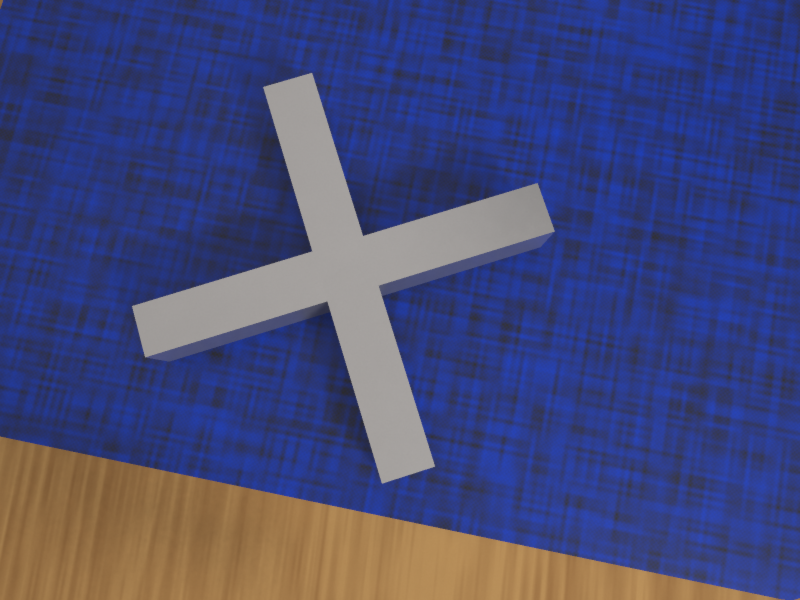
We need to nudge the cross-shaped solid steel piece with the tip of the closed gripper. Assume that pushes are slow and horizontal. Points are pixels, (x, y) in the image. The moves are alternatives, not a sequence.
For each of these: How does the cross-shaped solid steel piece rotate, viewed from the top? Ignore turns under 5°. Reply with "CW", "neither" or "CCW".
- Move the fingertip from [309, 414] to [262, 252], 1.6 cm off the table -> CW
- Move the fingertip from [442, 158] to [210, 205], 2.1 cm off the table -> CCW
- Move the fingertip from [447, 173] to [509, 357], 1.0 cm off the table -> CW
